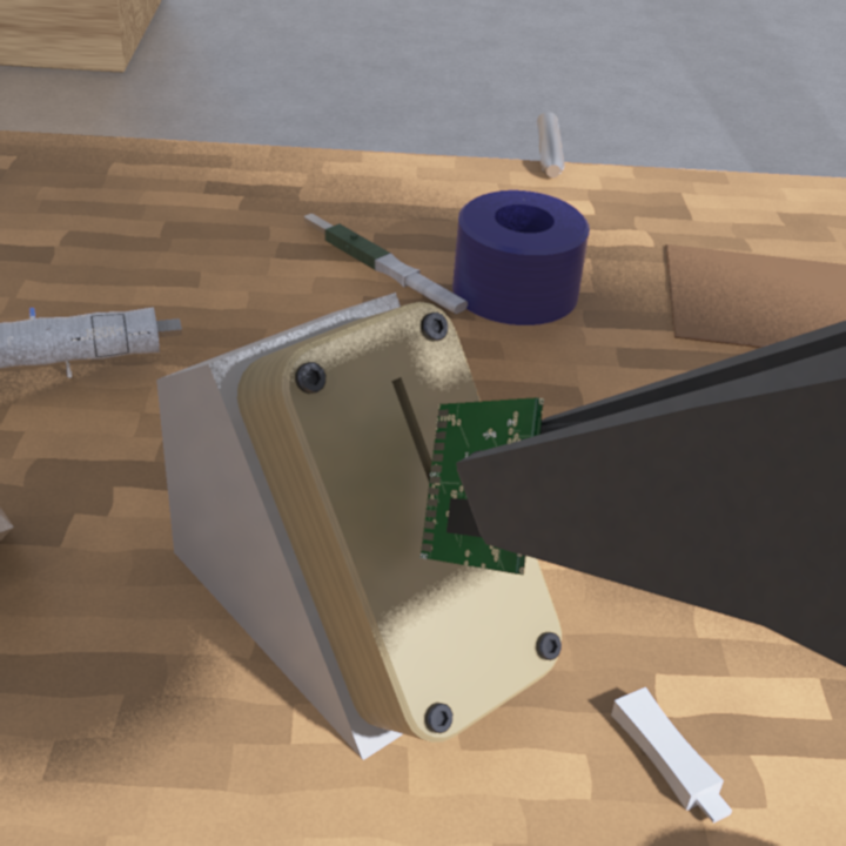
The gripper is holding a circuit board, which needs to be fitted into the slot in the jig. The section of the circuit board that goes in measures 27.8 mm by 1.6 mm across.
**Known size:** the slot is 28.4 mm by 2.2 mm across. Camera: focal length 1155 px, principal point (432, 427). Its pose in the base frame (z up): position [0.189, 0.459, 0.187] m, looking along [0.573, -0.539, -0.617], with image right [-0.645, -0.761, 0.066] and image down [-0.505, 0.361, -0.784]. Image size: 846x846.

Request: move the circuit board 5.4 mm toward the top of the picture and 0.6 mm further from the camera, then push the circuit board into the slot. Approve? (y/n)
No. Tilt the circuit board's rear end 3.0 deg toward the top of the picture and 4.6 deg further from the camera, pivoting on its leading end. Turn it 29.8 deg anticlockwise, as seen from its rear end. Then make that move, and slide it straight in.
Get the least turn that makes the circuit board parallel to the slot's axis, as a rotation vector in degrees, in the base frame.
[3, 1, 4]
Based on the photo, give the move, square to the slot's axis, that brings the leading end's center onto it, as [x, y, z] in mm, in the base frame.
[3.0, -2.3, 3.9]
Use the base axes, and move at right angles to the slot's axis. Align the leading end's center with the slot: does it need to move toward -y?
yes
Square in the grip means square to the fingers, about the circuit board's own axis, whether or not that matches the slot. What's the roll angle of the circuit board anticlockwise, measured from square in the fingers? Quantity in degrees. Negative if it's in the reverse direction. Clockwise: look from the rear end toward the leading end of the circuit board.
-29.8
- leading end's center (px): (432, 481)
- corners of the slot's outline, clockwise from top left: (391, 381), (401, 376), (453, 520), (444, 525)
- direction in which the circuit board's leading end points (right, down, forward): [-0.49, 0.02, 0.87]
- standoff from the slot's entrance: 3.3 mm
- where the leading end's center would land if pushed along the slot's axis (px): (422, 481)
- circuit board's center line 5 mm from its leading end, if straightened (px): (448, 480)
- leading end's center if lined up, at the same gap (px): (433, 450)
